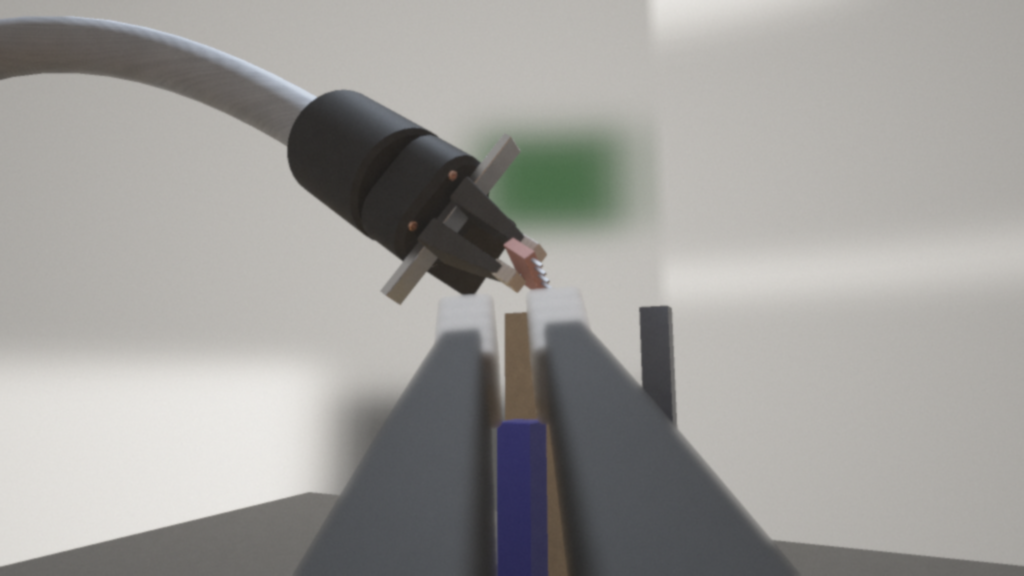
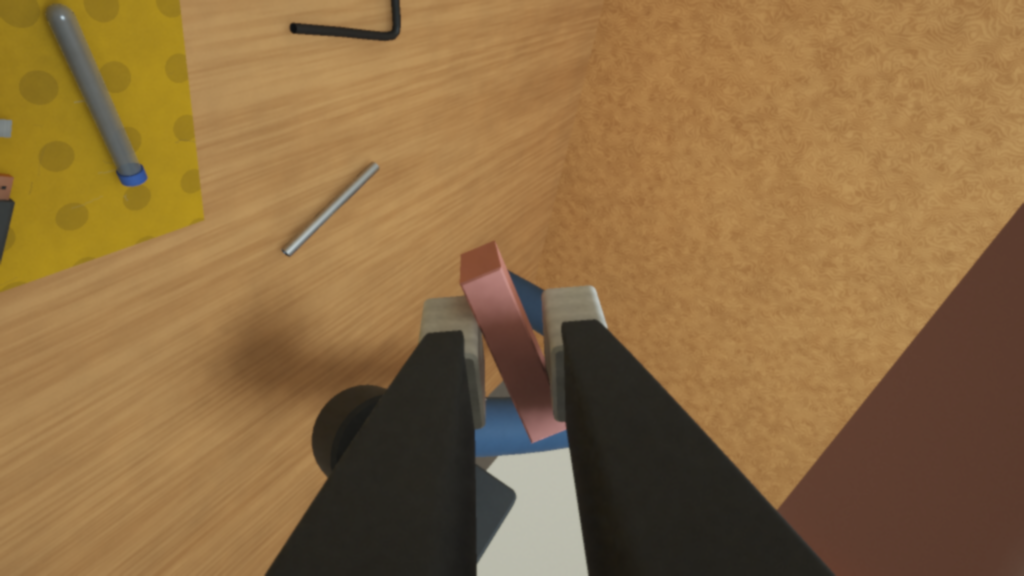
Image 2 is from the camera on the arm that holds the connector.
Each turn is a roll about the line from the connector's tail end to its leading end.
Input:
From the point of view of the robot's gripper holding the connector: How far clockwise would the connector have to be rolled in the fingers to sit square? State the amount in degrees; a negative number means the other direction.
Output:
18
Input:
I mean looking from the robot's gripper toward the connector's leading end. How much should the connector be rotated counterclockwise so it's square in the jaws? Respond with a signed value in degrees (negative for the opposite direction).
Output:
-18
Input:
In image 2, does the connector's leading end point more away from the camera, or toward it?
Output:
away
